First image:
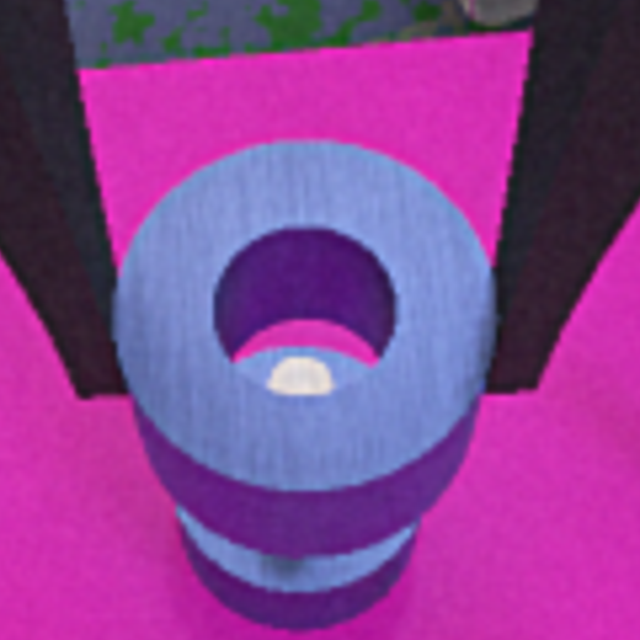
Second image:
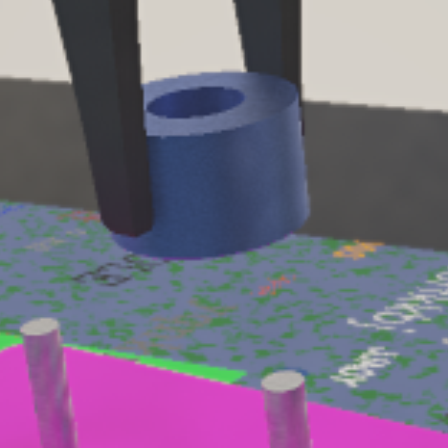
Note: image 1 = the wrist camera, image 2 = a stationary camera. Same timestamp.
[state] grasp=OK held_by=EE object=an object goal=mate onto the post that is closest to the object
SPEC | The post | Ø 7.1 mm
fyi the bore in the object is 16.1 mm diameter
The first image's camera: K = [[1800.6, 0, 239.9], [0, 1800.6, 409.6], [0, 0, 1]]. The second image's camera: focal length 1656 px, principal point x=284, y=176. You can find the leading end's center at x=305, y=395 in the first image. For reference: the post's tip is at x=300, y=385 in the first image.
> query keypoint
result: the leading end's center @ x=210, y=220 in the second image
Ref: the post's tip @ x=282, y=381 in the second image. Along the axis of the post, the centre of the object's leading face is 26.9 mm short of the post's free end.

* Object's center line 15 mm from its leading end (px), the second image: x=199, y=134
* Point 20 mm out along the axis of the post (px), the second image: x=269, y=271
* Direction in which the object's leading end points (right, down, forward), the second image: [0.10, 0.94, 0.34]
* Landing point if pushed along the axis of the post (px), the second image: x=229, y=366
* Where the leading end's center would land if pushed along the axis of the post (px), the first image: x=303, y=483
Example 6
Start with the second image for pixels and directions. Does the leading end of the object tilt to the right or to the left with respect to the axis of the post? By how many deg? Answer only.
1 deg left
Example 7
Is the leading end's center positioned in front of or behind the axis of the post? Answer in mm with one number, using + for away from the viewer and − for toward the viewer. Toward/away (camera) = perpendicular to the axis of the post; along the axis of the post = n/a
8
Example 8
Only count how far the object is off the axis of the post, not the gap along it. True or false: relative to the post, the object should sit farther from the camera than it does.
False
